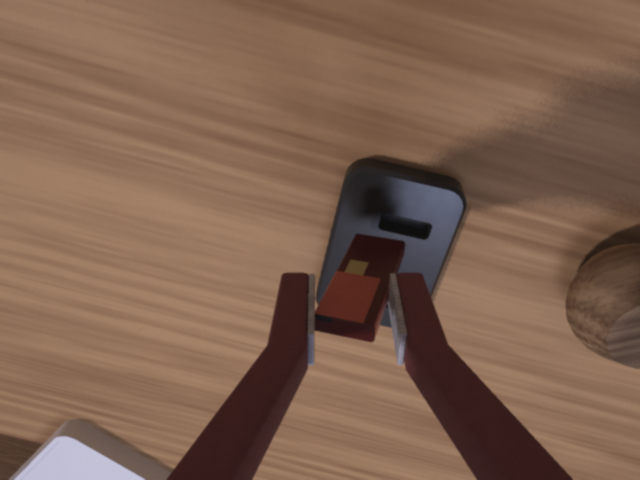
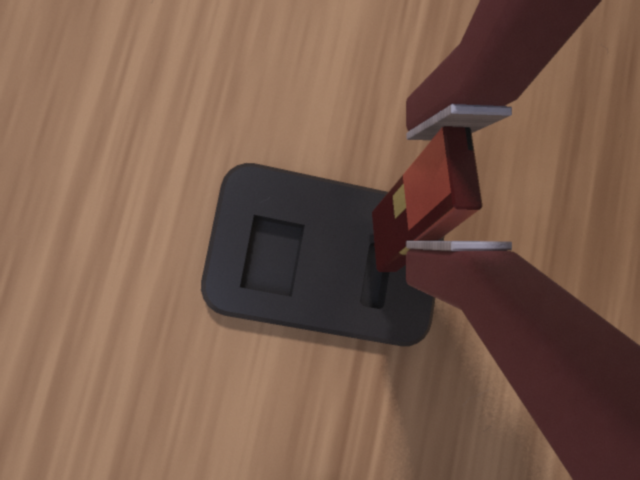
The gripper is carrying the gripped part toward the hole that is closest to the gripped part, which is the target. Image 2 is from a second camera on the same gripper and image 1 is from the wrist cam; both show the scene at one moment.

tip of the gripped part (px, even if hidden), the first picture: x=379, y=243
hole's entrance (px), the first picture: x=405, y=226
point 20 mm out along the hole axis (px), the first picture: x=406, y=256
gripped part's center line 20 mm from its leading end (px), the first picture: x=367, y=273
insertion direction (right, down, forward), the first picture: [0.11, -0.53, 0.84]
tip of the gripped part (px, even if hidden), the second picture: x=384, y=241
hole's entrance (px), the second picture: x=376, y=275
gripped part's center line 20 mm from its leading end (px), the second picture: x=409, y=216
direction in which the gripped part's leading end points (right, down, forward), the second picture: [-0.20, 0.30, 0.93]
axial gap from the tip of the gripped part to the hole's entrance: 11.8 mm
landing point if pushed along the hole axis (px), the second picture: x=373, y=245
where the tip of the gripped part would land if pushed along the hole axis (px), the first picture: x=380, y=227

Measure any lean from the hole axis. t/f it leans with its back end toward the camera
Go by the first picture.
true

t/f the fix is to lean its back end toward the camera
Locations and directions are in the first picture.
false

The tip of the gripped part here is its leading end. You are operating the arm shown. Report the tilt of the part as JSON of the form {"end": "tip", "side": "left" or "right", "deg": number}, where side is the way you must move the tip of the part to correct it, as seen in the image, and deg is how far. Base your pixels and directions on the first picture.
{"end": "tip", "side": "left", "deg": 10.9}

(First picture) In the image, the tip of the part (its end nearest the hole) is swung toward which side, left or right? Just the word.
right

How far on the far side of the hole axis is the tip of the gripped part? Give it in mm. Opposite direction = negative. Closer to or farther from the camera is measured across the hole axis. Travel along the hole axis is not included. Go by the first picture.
+0.1

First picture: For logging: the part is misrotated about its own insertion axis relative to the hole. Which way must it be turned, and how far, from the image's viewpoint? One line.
clockwise 11.1 degrees

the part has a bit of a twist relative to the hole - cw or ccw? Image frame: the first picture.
ccw

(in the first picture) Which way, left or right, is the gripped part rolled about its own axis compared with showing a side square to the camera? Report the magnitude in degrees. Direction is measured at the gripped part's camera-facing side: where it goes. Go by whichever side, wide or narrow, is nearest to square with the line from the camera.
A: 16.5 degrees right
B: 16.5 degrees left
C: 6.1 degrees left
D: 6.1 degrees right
B

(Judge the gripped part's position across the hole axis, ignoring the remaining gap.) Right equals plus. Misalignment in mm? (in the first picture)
-9.0 mm

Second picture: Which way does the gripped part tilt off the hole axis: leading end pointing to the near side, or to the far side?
near side
